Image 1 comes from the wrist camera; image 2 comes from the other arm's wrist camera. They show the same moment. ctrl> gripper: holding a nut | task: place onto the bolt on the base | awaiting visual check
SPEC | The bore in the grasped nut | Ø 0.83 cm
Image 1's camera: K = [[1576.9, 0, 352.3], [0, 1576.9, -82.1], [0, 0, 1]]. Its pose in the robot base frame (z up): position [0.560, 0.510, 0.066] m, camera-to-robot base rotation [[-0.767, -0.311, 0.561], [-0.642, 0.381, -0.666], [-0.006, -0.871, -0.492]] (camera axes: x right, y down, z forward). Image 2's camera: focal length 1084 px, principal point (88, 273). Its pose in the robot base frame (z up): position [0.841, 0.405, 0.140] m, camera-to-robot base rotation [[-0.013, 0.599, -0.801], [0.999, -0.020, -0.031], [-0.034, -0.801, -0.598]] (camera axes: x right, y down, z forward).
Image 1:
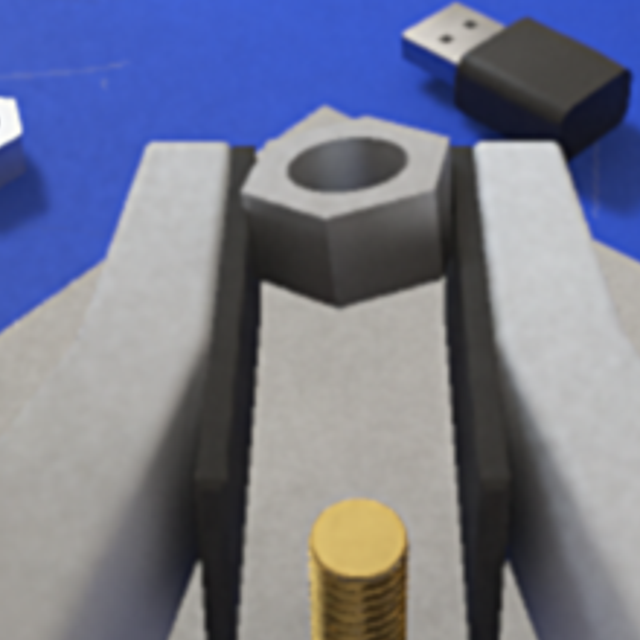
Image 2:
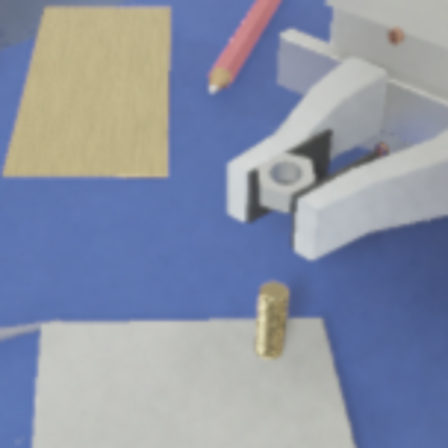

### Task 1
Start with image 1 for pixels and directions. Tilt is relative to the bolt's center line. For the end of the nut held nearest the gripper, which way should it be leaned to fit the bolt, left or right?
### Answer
right
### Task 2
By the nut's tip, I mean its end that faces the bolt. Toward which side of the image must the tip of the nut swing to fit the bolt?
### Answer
Left
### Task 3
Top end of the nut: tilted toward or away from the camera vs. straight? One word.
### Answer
away
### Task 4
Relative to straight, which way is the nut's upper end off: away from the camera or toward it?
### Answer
Its upper end is off away from the camera.
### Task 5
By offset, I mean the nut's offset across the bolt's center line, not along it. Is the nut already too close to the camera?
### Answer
Yes
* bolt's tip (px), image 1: (358, 536)
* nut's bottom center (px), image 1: (358, 254)
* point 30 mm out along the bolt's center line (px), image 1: (356, 241)
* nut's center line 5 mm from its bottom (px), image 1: (350, 188)
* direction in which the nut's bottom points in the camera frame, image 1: [0.11, 0.95, 0.30]
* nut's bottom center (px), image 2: (285, 192)
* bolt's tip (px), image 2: (274, 290)
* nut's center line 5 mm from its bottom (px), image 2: (285, 178)
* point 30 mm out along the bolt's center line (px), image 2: (282, 194)
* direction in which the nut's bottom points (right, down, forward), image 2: [0.13, 0.65, 0.75]
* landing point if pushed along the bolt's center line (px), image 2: (277, 288)
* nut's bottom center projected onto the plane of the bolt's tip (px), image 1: (359, 549)
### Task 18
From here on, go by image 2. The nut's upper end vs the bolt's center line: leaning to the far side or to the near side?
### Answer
near side
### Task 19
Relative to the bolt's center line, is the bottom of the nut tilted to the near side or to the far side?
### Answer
far side
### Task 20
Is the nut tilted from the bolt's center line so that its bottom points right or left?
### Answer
right
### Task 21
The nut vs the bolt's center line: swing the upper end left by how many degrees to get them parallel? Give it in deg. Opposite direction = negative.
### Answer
-3
